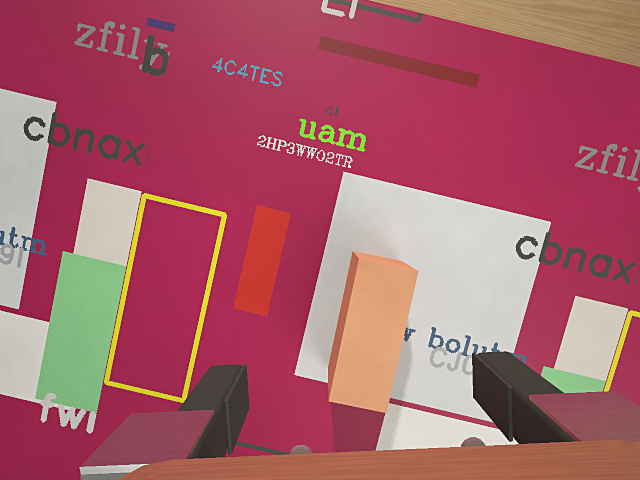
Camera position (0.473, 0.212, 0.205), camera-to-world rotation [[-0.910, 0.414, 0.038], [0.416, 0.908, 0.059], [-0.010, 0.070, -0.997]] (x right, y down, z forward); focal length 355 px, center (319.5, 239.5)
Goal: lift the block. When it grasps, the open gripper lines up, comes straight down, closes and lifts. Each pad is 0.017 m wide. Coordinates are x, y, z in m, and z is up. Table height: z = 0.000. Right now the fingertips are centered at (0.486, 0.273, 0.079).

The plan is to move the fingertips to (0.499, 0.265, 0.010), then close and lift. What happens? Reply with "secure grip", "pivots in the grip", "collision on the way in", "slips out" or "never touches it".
collision on the way in
